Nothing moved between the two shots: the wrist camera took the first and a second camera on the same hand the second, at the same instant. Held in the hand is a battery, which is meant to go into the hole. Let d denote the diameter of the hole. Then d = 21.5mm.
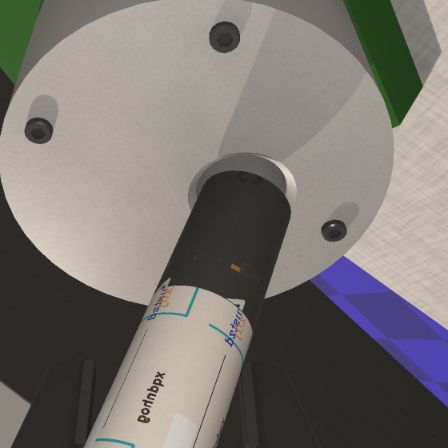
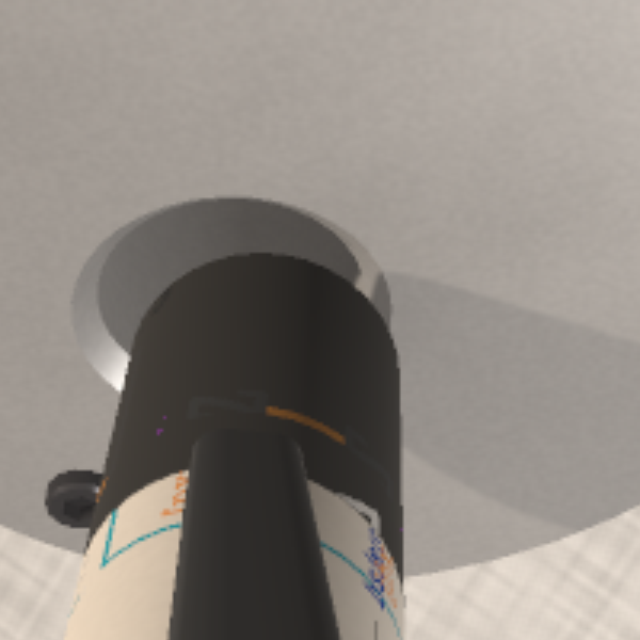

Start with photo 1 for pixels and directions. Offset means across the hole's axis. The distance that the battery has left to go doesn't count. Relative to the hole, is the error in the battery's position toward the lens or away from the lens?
Toward the lens
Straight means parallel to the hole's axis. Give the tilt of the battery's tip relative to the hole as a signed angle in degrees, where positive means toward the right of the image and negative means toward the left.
+20°
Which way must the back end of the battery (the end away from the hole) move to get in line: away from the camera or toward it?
Toward it
